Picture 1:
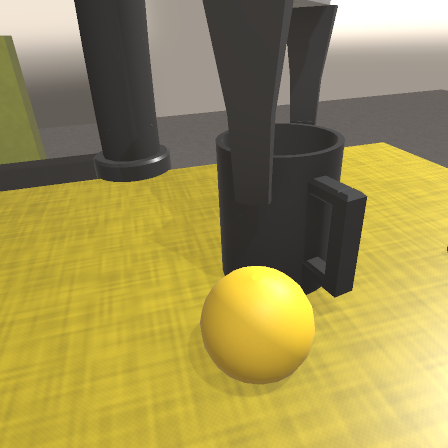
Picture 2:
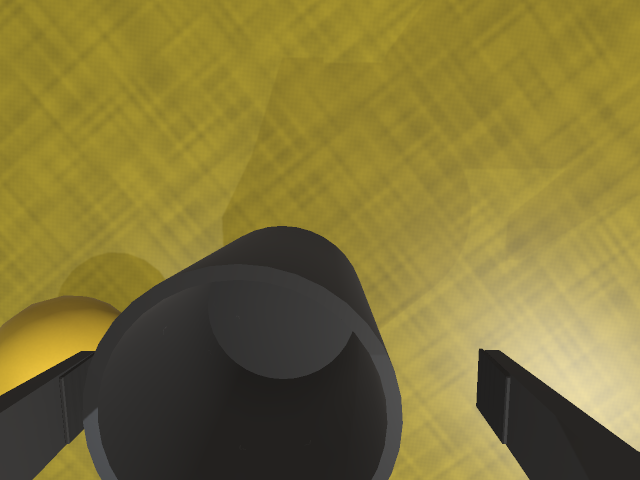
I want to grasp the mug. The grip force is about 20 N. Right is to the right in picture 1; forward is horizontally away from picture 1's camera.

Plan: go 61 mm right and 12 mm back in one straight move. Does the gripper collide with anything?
Yes.
